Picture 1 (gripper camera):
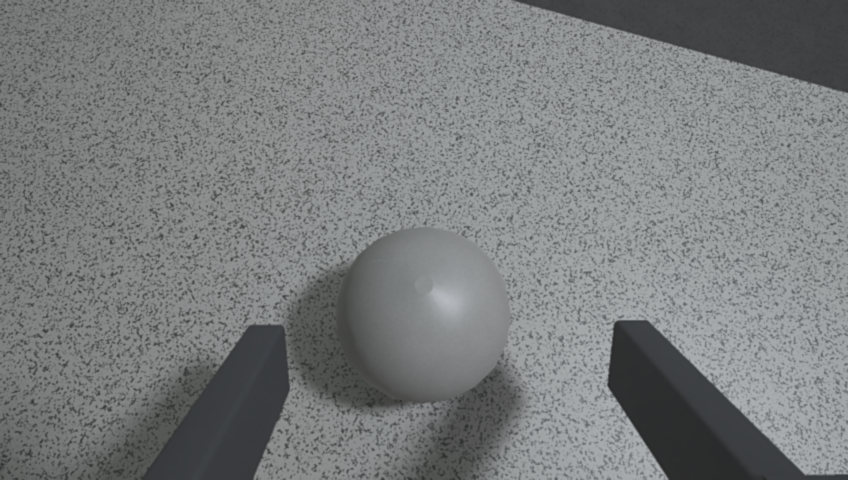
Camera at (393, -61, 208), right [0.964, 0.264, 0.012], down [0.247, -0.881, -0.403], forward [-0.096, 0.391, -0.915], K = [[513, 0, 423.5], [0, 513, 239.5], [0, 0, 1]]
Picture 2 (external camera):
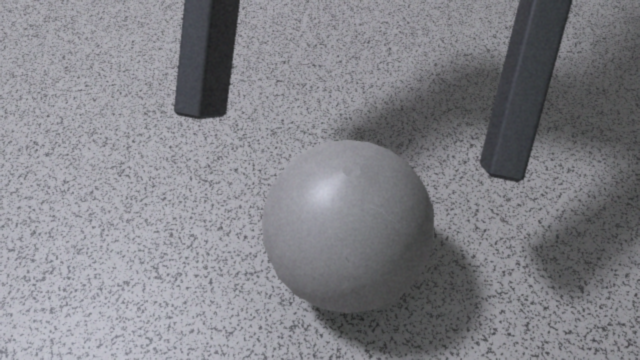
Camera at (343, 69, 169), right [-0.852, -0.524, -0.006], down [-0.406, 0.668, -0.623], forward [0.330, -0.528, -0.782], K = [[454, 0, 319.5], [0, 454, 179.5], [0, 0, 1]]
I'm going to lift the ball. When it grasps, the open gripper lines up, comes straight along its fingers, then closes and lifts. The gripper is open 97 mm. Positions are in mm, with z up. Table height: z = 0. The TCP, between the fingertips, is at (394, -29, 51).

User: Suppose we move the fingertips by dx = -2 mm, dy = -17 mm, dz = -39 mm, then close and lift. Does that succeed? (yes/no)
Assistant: no
